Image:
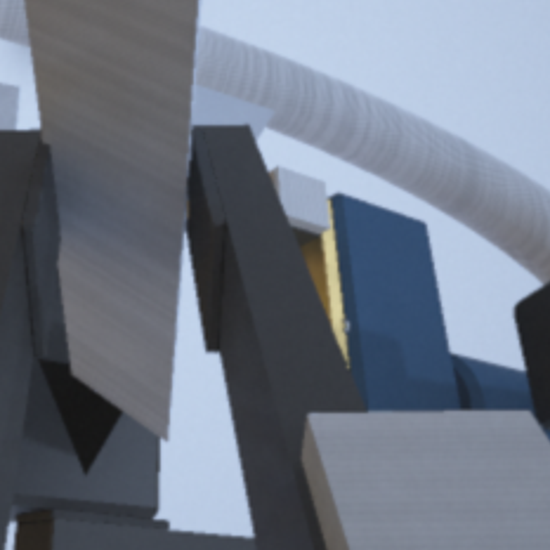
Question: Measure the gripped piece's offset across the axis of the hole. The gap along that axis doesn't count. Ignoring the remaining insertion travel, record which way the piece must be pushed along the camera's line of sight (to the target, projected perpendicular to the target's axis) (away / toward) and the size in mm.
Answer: Toward, 6.8 mm

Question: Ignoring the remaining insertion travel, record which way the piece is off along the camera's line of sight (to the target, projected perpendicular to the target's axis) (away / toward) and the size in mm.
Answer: Away, 6.8 mm

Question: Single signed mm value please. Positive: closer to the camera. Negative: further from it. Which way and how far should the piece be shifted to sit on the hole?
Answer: 6.8

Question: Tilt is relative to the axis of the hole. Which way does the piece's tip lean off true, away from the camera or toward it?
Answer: Away

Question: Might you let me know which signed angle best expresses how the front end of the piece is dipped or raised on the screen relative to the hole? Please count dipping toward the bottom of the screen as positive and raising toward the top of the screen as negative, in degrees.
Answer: +26°

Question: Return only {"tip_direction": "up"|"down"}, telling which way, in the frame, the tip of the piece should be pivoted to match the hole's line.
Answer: {"tip_direction": "up"}

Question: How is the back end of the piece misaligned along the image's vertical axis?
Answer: Tilted up

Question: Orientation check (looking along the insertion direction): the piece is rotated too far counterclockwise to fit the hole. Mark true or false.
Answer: True
